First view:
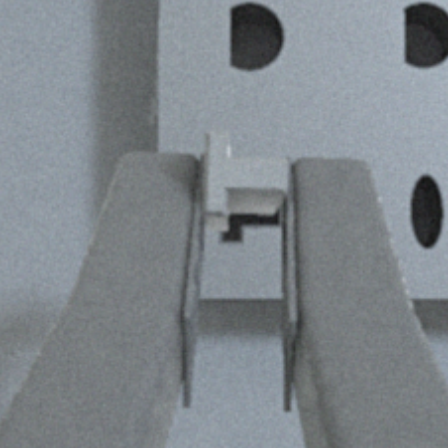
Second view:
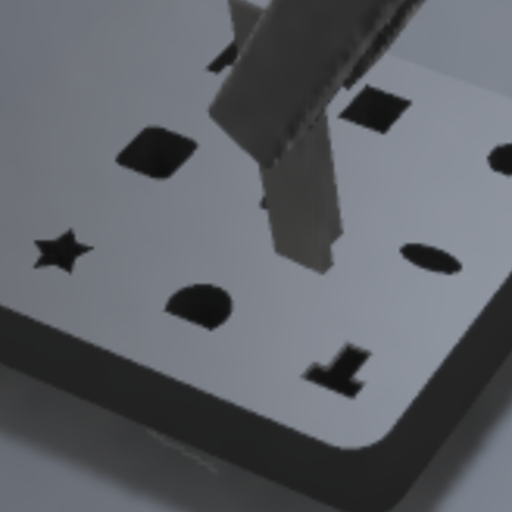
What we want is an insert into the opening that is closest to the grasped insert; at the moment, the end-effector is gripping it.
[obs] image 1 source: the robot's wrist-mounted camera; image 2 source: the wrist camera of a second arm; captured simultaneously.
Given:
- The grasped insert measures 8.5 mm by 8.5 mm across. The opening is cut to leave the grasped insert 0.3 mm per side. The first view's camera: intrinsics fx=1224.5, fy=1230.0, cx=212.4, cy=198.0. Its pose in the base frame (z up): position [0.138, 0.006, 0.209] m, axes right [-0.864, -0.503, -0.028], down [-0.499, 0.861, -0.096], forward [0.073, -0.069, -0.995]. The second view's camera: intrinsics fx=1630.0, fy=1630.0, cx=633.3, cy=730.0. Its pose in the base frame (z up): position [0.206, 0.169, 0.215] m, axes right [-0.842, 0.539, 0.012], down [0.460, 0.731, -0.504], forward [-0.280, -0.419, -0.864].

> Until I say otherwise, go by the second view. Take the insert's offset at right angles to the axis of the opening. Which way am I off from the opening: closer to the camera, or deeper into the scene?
Closer to the camera.

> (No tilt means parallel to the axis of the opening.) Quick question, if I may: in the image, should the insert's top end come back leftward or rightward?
It should come back 2° leftward.

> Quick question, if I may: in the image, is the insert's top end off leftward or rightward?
It is off 2° rightward.

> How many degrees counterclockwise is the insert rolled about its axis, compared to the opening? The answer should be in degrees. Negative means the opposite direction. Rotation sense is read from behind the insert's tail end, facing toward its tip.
-2
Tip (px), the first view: (242, 199)
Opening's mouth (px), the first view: (250, 212)
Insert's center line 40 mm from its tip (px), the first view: (245, 176)
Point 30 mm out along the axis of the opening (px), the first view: (250, 192)
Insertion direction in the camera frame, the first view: [0.03, 0.10, 0.99]
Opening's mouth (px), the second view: (343, 367)
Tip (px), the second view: (316, 248)
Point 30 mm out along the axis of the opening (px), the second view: (313, 223)
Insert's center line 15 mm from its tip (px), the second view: (303, 167)
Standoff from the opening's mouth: 26.4 mm
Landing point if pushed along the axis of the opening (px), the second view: (342, 373)
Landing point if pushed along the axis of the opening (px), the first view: (242, 216)
